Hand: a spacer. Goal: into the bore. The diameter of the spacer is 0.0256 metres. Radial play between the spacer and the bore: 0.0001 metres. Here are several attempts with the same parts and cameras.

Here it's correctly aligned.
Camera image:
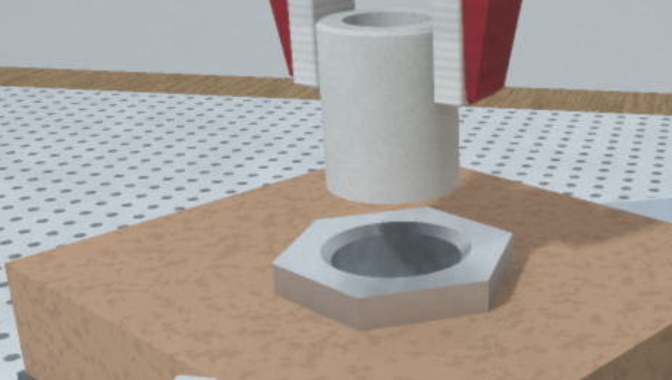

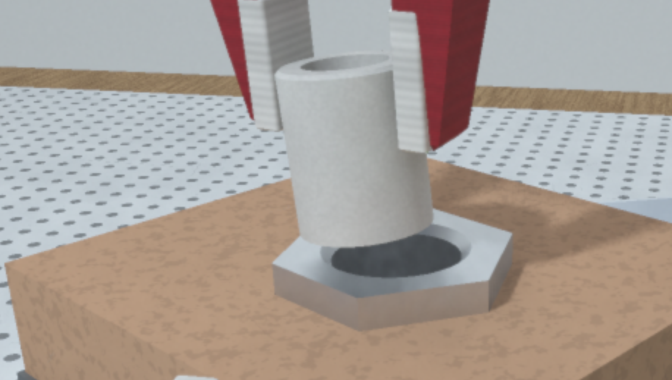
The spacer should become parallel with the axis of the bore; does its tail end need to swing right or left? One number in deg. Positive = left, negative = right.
-4.5

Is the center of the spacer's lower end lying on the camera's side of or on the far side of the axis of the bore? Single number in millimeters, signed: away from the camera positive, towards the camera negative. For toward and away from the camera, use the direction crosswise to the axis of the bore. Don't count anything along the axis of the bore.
-4

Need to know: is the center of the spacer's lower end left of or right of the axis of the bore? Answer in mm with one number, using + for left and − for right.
5

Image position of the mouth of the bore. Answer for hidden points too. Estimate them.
(396, 247)

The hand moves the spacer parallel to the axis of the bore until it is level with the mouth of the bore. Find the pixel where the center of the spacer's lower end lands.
(368, 256)

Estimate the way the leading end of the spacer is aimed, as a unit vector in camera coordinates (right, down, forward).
[0.09, 0.94, 0.34]

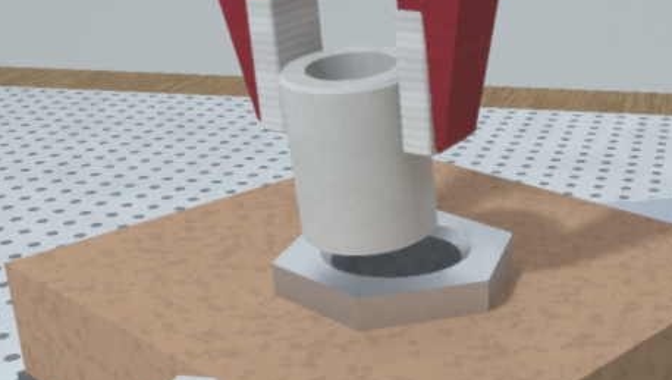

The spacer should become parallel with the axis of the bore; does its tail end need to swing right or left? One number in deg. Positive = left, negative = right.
-3.7

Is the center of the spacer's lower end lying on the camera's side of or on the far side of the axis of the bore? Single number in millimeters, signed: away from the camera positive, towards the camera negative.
-6

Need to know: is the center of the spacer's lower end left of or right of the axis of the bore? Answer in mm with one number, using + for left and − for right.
5

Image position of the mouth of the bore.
(396, 247)

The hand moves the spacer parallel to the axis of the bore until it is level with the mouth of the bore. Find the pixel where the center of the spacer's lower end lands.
(372, 259)

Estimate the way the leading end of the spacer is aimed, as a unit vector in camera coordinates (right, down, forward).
[0.06, 0.88, 0.47]

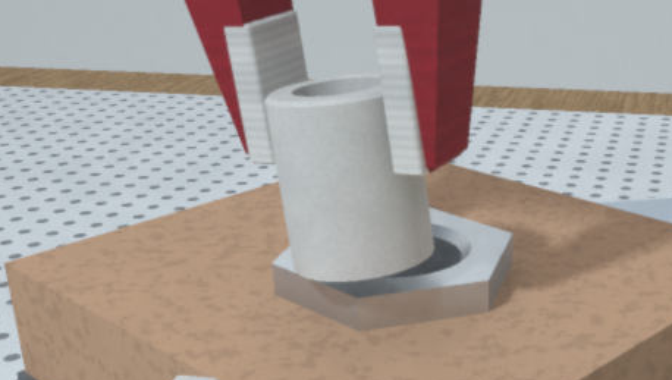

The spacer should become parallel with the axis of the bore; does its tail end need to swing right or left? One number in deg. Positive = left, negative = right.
-5.2

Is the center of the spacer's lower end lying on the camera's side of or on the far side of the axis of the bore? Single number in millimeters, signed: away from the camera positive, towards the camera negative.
-16

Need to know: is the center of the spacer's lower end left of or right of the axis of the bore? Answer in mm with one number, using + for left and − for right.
6

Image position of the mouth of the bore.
(396, 247)

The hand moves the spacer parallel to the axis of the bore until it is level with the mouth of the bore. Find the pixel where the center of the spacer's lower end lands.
(365, 280)

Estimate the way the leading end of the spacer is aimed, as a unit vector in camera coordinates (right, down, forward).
[0.11, 0.94, 0.33]

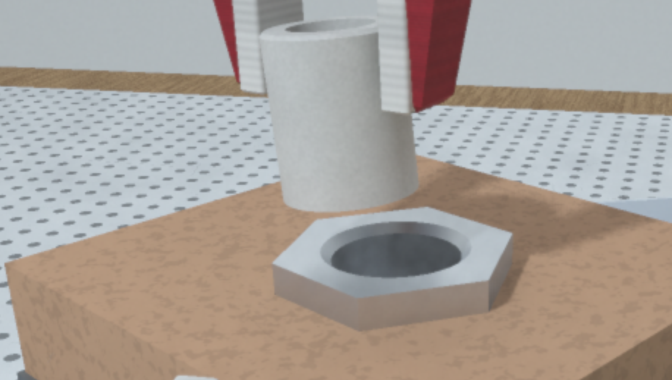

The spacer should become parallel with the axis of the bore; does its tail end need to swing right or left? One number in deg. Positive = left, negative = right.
-3.8

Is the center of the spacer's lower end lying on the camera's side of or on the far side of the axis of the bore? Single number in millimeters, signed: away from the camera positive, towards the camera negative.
-3

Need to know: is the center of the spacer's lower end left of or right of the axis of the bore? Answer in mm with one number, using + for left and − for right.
8

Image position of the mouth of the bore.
(396, 247)

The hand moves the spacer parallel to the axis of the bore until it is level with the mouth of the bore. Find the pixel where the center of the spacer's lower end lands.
(355, 255)

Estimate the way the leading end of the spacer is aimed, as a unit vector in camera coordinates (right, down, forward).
[0.08, 0.94, 0.34]

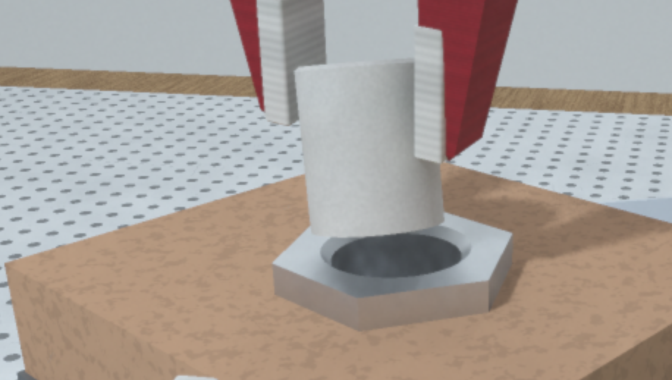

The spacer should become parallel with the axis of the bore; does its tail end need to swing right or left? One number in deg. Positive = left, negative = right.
-2.7

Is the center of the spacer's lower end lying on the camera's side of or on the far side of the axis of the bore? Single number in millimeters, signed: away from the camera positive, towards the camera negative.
-3

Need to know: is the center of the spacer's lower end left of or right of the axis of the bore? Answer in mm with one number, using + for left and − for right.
3

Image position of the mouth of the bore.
(396, 247)

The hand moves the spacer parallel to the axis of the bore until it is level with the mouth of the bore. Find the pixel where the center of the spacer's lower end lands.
(379, 254)

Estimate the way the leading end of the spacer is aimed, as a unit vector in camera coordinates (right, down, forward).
[0.08, 0.98, 0.18]

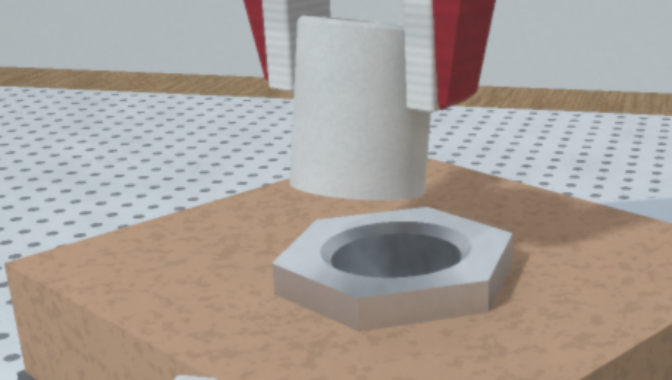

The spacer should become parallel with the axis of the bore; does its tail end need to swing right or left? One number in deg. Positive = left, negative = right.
6.5

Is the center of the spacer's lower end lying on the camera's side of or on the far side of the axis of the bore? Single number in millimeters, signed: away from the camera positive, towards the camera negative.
-1

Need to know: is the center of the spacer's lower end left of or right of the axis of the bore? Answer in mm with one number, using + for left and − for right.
7

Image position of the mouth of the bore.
(396, 247)

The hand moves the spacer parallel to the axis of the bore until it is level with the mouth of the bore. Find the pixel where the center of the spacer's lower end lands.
(361, 252)

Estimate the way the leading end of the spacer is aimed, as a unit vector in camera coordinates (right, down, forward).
[-0.09, 0.97, 0.22]
